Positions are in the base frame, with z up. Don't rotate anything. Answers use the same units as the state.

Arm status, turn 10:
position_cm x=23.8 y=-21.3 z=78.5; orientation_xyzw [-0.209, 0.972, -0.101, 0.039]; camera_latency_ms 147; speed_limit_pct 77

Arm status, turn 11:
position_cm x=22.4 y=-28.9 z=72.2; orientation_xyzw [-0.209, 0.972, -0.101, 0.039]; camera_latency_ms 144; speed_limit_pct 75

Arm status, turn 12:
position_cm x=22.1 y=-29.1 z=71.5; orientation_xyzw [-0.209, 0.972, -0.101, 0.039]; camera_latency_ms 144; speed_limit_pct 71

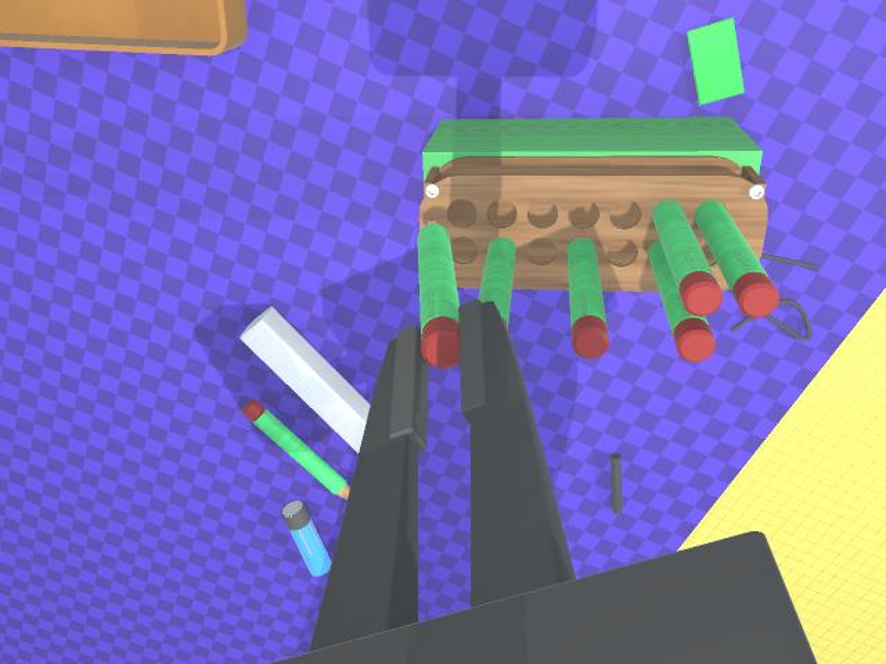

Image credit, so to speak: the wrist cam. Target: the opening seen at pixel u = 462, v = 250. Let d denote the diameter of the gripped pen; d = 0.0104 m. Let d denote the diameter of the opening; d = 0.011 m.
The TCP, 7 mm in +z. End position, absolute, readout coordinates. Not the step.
x=22.1 y=-29.1 z=72.2
